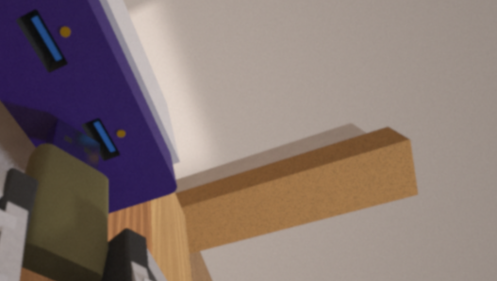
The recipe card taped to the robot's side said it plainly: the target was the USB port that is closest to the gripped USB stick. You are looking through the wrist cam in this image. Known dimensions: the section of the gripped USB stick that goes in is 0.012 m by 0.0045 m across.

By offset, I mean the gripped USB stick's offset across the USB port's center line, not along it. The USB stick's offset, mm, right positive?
-7 mm

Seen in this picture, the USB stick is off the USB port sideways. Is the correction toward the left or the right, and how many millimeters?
Toward the right, 7 mm

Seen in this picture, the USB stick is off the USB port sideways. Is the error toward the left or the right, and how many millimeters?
Toward the left, 7 mm

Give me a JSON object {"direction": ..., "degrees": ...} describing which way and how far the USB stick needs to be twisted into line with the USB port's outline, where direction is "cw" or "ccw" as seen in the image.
{"direction": "cw", "degrees": 27}

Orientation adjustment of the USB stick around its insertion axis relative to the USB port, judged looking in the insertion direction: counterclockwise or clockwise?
clockwise

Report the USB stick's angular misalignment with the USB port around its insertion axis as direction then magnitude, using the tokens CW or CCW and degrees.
CCW 27

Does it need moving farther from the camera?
Yes.

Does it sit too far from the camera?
No.

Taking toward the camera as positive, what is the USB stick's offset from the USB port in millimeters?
1 mm
